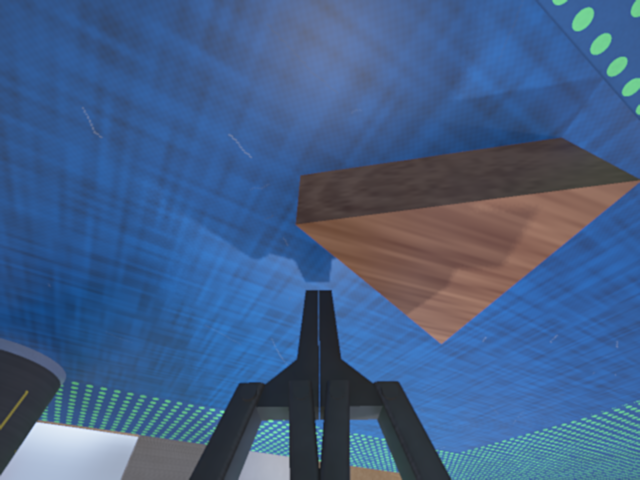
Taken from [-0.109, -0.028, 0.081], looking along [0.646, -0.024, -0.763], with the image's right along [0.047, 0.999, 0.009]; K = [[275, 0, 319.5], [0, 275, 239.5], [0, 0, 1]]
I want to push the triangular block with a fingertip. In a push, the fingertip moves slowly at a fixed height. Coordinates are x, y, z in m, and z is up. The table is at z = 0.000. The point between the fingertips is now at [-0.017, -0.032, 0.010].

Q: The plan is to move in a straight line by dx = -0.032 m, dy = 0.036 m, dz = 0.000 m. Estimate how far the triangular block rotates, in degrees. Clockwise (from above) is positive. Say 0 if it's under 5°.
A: 0

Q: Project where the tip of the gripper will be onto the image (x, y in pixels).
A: [422, 234]

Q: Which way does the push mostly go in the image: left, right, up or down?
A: right

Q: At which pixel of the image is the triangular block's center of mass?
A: [436, 237]

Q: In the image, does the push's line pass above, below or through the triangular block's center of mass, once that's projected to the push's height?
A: Through it

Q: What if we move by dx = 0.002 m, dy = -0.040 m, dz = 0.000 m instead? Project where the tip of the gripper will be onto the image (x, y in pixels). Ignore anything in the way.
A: [224, 304]
